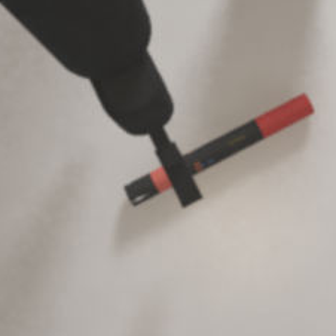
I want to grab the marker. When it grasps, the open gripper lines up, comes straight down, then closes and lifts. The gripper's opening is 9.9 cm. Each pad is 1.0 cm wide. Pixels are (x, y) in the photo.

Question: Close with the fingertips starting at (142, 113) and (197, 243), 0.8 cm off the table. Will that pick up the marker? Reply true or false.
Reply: true
